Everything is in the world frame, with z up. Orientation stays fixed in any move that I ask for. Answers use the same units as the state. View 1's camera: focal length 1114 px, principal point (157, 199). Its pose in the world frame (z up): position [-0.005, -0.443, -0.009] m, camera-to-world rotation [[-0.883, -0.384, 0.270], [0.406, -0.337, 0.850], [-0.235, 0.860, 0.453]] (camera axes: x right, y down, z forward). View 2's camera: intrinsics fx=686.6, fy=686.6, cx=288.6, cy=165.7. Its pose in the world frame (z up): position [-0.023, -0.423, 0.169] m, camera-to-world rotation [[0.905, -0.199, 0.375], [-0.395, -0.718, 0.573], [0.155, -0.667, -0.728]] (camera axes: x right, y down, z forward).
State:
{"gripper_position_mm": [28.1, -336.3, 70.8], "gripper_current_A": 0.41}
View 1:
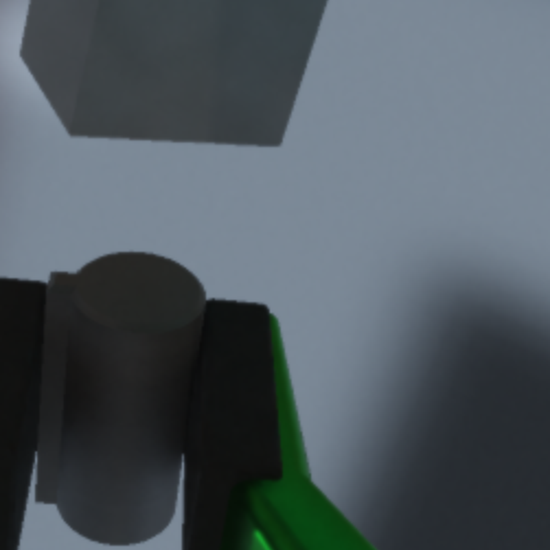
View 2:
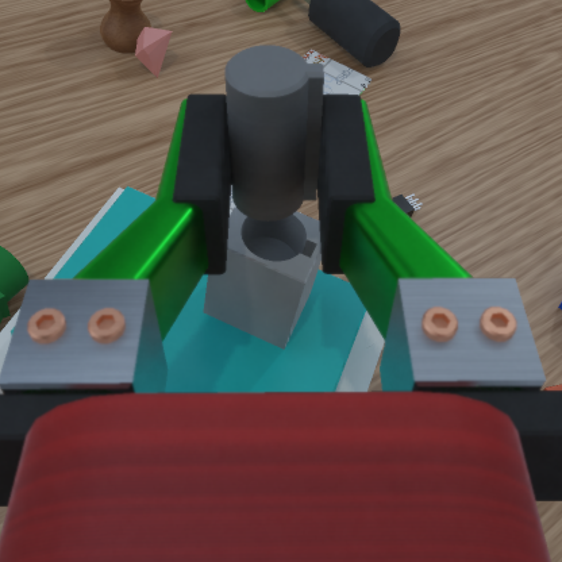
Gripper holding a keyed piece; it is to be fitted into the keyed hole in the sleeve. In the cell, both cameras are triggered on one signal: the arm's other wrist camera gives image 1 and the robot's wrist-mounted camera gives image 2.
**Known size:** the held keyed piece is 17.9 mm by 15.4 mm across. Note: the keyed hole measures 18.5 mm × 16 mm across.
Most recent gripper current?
0.41 A
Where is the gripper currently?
[28.1, -336.3, 70.8]
